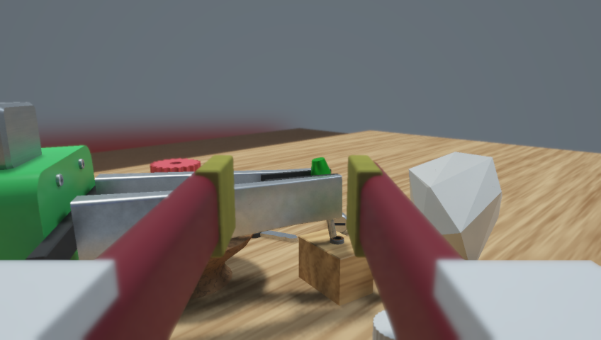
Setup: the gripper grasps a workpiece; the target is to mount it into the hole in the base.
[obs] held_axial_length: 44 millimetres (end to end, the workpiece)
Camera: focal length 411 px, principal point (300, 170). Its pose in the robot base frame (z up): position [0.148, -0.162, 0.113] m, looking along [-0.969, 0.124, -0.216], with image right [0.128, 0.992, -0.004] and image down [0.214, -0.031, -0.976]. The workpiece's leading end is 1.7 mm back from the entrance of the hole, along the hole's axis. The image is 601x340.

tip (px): (333, 236)
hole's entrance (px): (337, 237)
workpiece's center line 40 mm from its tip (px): (319, 166)
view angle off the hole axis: 68°
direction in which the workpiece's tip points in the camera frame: [0.20, 0.94, 0.26]
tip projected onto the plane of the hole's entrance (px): (333, 239)
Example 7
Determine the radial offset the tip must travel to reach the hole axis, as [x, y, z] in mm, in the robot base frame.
[-2.5, 2.7, 0.0]
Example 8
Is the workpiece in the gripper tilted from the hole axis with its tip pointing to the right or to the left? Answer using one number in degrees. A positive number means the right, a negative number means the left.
11
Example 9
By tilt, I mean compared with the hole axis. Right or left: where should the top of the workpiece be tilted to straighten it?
right
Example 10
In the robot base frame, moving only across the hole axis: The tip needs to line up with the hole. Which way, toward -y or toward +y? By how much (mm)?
+y, 2.7 mm
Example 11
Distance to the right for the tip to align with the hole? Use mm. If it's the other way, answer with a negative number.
2.1
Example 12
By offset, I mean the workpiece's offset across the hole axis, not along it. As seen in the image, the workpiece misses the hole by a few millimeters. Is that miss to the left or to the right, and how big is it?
To the left, 2.1 mm
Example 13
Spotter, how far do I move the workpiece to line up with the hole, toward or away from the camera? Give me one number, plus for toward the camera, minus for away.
-3.0 mm
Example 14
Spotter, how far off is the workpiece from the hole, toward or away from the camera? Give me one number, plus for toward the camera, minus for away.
+3.0 mm
